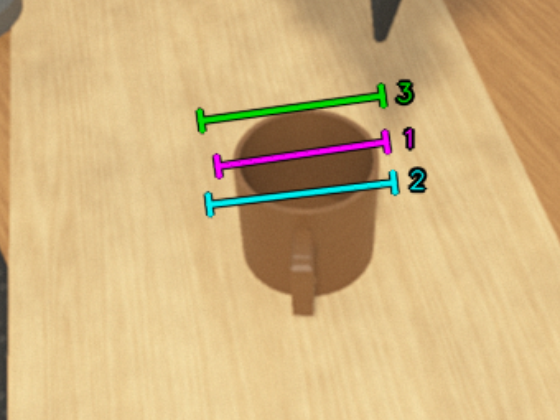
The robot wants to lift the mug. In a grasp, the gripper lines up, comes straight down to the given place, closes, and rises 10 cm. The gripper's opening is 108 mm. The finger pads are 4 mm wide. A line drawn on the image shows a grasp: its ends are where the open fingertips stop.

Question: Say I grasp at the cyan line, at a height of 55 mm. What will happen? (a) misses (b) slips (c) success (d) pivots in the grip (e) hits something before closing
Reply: c
